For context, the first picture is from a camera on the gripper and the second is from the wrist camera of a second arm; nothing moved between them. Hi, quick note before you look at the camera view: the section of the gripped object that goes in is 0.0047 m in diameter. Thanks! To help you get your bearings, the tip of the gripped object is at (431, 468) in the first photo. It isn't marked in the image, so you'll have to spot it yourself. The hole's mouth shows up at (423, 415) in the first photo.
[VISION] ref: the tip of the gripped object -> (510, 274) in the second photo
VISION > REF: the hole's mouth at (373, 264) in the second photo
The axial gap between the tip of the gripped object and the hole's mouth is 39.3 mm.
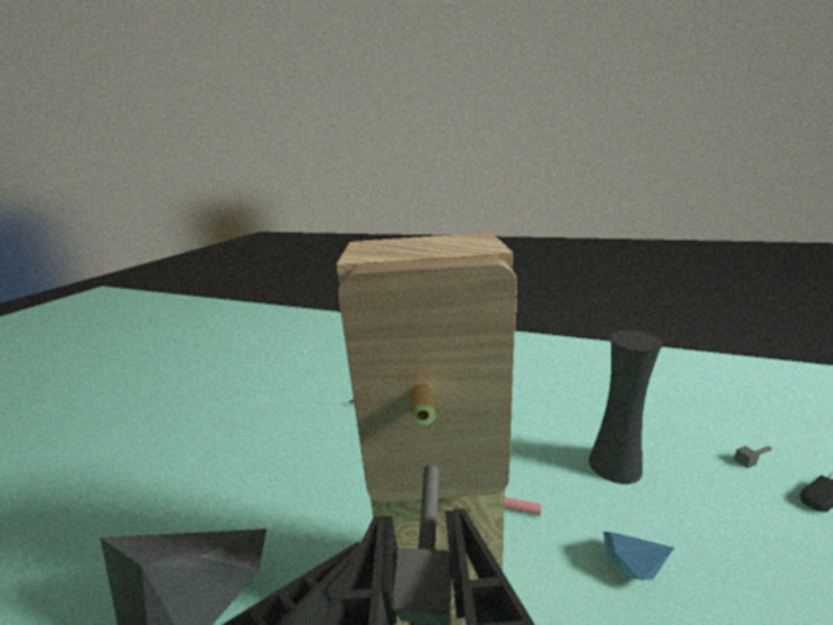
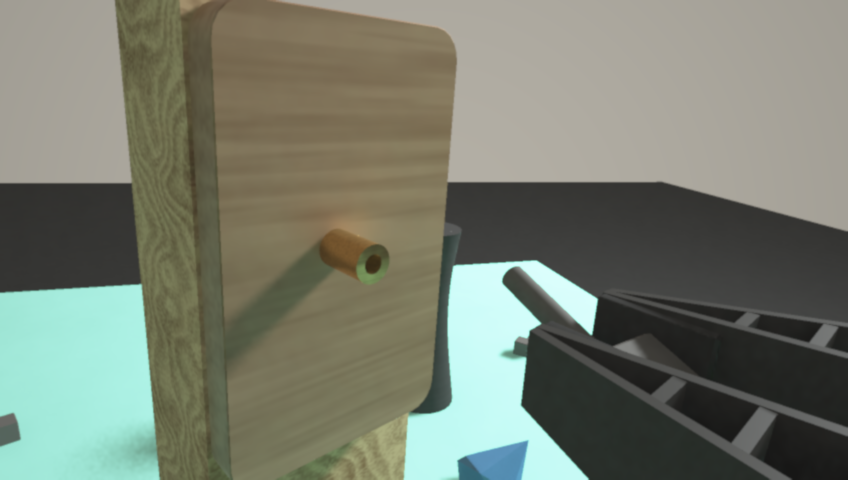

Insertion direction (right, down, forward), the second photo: [-0.69, -0.25, 0.68]
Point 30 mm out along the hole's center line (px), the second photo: (465, 305)
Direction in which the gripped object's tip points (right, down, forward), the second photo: [-0.53, -0.58, 0.62]

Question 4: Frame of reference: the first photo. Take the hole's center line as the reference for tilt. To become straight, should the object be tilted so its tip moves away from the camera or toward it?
It should be tilted so its tip moves away from the camera.

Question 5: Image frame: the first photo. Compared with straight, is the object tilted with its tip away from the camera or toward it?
It's tilted with its tip toward the camera.
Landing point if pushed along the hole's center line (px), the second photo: (379, 226)

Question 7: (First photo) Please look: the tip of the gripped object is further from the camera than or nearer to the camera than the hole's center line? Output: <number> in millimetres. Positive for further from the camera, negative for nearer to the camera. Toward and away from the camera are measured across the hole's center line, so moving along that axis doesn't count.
-9.4

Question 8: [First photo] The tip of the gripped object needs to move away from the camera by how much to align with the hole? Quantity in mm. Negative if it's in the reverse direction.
9.4
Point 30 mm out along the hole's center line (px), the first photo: (426, 469)
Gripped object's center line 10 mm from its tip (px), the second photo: (546, 309)

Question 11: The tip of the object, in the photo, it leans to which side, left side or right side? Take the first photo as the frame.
right

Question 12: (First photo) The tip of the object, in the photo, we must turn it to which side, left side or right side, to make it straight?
left

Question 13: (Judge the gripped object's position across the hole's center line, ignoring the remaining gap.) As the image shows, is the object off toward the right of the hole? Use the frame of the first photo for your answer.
Yes
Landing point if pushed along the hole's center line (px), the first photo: (425, 395)
